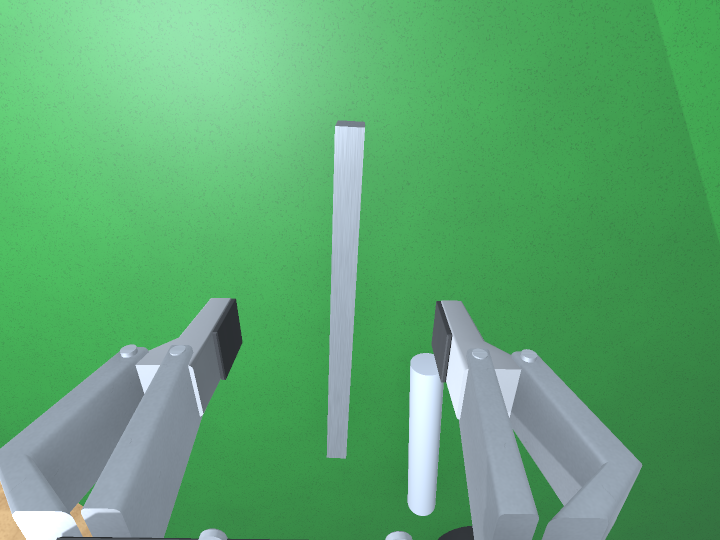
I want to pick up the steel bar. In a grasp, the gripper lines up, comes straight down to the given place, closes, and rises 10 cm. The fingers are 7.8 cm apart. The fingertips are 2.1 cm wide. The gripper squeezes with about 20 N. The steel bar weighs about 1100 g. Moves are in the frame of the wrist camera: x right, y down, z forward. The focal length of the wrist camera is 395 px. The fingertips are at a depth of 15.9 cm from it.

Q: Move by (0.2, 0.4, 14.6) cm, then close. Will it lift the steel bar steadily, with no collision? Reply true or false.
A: true

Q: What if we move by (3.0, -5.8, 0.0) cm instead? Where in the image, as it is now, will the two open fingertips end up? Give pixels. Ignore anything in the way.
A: (314, 176) and (508, 178)

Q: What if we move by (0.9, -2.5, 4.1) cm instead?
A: (282, 261) and (436, 263)

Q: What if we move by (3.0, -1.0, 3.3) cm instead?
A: (321, 291) and (481, 293)

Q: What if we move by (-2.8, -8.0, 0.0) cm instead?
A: (171, 122) and (364, 124)

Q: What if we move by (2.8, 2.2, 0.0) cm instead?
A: (309, 374) and (503, 377)

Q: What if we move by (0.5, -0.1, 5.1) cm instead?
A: (278, 307) and (425, 309)

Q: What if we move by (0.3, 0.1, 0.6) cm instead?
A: (252, 320) and (439, 322)
